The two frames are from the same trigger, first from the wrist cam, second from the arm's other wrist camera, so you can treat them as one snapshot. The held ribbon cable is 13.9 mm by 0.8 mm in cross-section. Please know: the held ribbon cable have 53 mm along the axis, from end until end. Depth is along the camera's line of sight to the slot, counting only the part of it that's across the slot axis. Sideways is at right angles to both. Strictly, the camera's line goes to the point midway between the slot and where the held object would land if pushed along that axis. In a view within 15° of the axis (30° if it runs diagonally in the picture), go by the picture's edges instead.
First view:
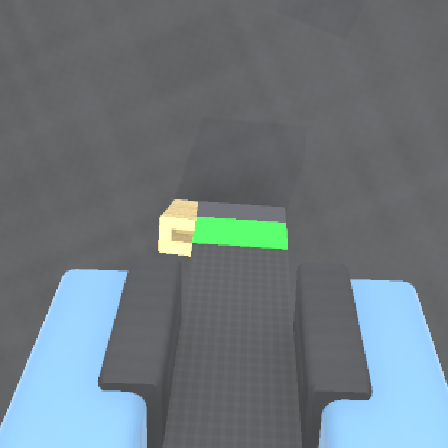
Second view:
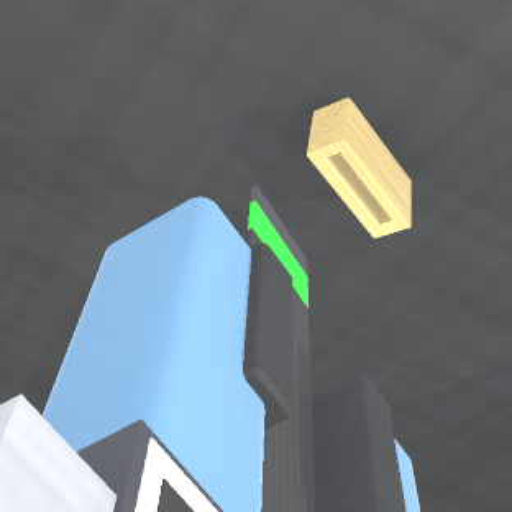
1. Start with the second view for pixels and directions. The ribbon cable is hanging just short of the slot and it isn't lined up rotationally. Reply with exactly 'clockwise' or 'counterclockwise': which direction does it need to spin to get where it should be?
counterclockwise
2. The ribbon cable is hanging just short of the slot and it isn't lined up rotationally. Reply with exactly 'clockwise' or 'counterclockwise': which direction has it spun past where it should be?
clockwise
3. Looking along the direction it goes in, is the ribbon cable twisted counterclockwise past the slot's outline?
No.
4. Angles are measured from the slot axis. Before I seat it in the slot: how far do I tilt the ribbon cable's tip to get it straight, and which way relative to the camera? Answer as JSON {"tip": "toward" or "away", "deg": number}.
{"tip": "toward", "deg": 16}
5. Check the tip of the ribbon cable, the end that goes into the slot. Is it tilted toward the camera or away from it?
Away from it
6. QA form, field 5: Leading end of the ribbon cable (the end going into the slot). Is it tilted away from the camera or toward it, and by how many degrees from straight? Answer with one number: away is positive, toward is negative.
16°
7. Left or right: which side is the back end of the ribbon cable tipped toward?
Right
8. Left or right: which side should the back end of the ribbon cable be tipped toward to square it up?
Left
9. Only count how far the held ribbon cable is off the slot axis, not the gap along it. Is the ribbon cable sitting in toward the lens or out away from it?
out
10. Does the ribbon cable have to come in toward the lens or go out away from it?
in
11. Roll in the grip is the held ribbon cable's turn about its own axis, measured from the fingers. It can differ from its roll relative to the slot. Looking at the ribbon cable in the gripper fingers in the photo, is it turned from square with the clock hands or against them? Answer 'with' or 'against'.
with
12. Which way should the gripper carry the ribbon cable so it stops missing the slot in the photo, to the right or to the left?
It should carry it to the right.
